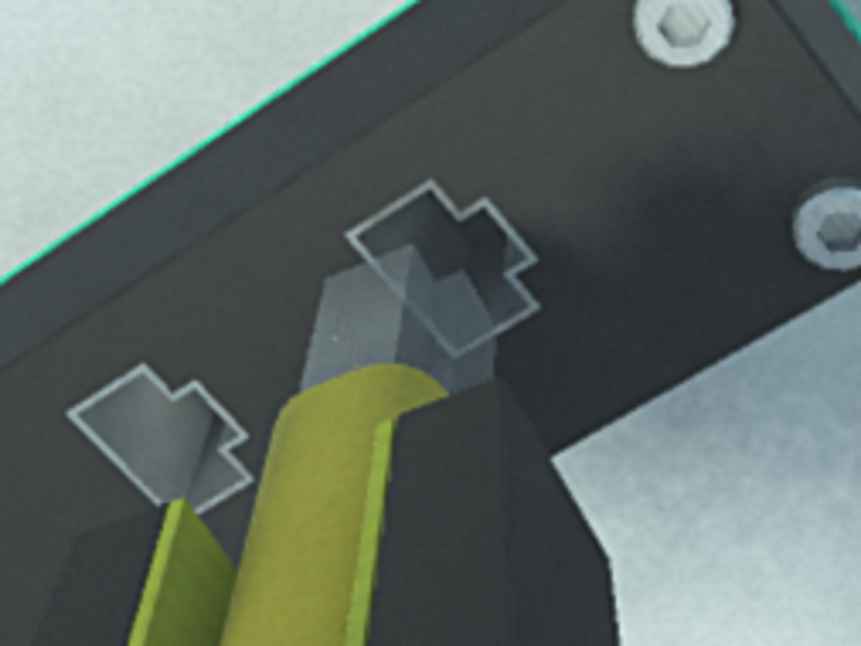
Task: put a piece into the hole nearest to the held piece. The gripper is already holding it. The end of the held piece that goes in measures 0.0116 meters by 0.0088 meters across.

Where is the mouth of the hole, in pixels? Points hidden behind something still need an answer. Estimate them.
(443, 271)
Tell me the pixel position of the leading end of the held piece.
(408, 325)
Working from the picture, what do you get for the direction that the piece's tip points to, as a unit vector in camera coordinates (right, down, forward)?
[0.03, -0.40, 0.92]
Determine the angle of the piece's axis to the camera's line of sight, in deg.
33.0°
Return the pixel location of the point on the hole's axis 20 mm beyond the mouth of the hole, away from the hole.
(415, 444)
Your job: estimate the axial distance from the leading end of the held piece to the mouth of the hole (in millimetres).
5.1 mm
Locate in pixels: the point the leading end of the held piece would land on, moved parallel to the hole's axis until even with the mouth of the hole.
(415, 286)
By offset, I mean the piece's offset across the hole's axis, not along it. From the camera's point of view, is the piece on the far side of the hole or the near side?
The far side
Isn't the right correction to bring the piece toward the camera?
Yes
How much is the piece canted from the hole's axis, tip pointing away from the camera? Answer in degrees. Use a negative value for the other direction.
1.0
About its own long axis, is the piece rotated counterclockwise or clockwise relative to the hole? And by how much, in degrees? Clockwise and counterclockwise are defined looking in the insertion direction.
Clockwise, 11.0°
